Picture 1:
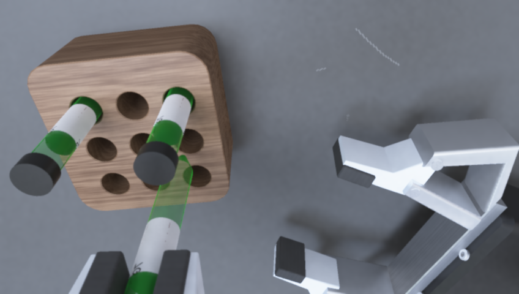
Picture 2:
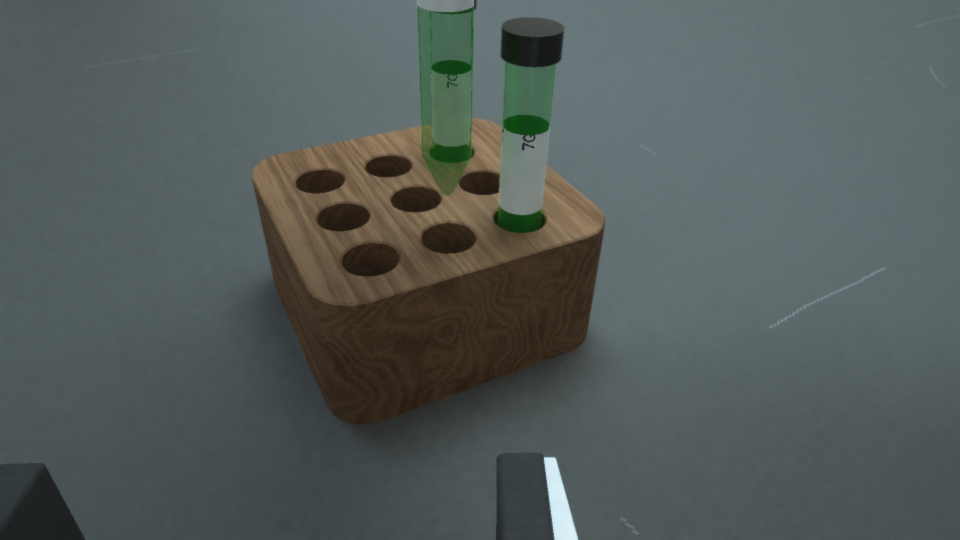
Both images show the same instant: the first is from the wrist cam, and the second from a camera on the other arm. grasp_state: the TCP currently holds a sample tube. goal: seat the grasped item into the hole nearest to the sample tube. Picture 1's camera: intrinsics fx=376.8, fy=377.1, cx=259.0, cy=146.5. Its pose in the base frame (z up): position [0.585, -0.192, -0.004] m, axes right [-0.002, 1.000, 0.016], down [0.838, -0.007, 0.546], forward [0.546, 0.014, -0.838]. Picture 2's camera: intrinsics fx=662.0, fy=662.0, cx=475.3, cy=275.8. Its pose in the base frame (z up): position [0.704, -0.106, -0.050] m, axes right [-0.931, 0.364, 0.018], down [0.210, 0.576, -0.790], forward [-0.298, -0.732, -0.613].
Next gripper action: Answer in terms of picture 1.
It's lined up and straight, so guide it straight in.

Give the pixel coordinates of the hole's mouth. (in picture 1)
(188, 141)

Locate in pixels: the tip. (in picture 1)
(183, 157)

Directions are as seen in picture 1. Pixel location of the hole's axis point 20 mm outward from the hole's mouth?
(180, 172)

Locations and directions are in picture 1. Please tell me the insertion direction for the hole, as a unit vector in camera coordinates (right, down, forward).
[-0.02, -0.55, 0.84]

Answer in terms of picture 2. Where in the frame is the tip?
(447, 192)

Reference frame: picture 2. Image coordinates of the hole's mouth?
(448, 236)

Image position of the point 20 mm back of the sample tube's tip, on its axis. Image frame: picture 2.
(446, 100)

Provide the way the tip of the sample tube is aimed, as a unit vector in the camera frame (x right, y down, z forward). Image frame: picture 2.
[-0.02, 0.79, 0.61]

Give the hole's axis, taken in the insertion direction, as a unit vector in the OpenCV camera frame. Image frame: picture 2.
[-0.02, 0.79, 0.61]

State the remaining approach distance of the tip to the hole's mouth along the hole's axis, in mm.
11 mm

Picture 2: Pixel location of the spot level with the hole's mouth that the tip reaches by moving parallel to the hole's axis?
(447, 235)

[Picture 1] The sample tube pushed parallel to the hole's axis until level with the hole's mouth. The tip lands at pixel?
(187, 142)
